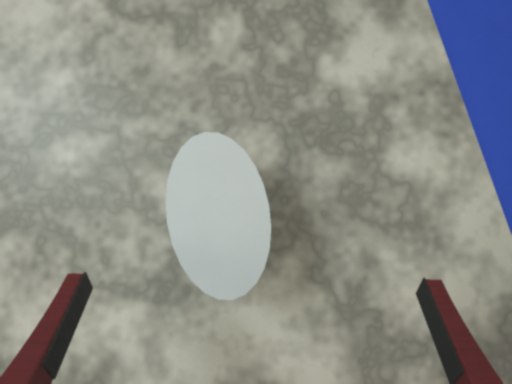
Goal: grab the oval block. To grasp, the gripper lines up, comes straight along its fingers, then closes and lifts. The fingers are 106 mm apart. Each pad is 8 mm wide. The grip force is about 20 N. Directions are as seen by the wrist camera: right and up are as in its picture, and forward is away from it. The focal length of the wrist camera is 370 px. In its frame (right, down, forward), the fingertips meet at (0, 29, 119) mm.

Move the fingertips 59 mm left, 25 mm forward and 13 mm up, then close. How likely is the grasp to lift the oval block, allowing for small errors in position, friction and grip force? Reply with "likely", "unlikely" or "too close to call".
unlikely

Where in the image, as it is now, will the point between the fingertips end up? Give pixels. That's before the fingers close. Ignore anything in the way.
(104, 232)

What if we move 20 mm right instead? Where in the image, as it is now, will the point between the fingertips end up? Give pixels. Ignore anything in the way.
(317, 282)

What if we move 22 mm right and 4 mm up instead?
(322, 270)

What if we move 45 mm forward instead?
(254, 257)

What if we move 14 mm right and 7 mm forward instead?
(296, 277)
